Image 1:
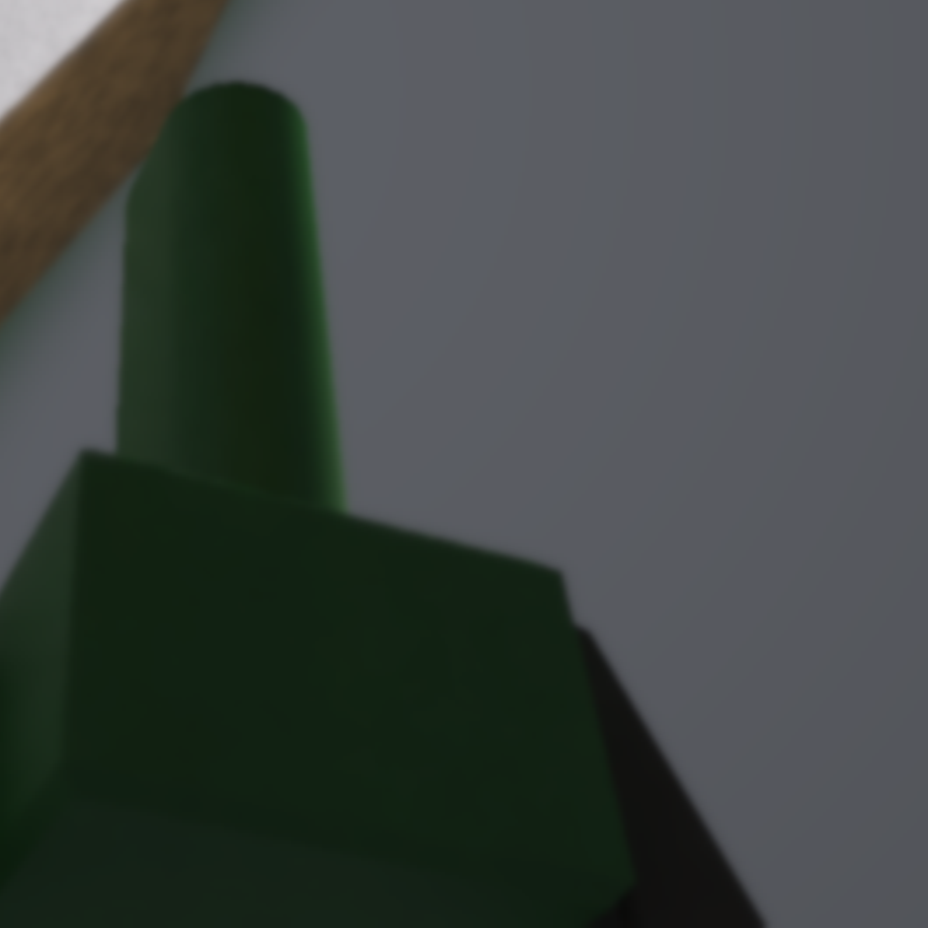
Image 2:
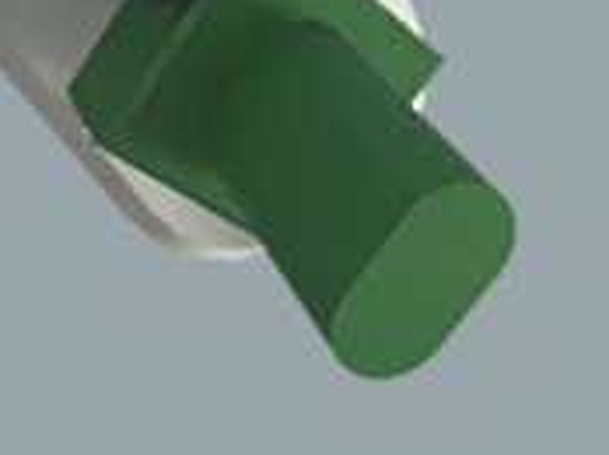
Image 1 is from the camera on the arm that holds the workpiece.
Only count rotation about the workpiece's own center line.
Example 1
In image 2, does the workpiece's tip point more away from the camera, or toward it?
toward

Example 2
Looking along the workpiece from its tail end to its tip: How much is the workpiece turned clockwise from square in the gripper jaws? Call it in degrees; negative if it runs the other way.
19
